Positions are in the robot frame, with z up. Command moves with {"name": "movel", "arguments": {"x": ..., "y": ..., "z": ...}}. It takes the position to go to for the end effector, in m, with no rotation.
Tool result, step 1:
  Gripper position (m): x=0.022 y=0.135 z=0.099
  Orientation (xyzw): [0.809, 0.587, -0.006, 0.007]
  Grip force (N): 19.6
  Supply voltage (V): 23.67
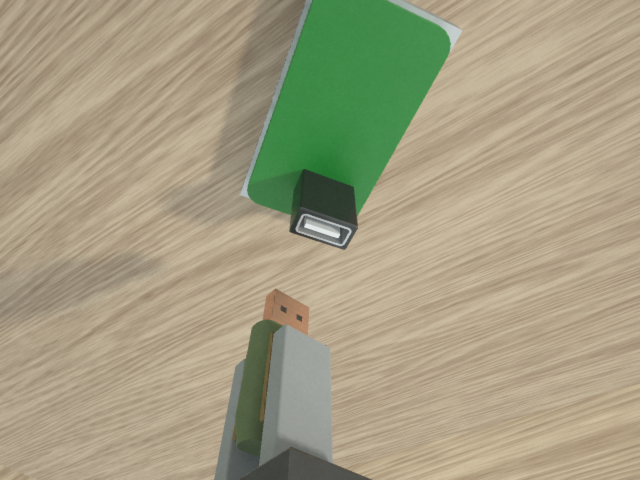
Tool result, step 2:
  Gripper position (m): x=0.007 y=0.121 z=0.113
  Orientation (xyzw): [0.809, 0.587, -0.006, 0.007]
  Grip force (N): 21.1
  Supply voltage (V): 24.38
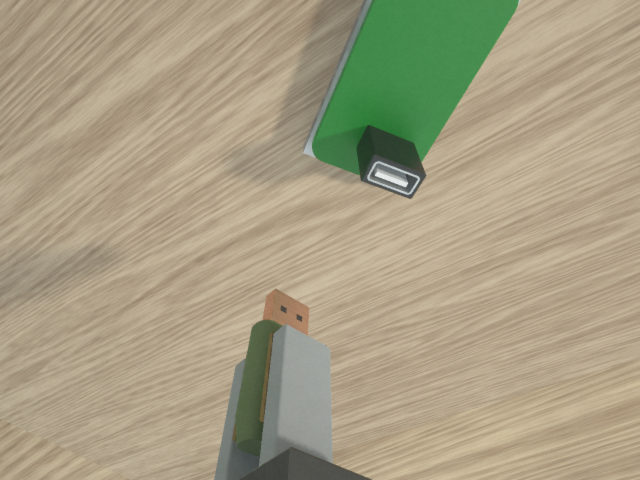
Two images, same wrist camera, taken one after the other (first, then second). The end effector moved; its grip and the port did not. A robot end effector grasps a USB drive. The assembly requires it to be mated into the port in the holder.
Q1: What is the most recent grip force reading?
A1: 21.1 N
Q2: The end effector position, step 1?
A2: x=0.022 y=0.135 z=0.099
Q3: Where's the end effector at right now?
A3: x=0.007 y=0.121 z=0.113
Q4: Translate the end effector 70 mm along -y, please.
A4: {"name": "movel", "arguments": {"x": 0.007, "y": 0.051, "z": 0.113}}
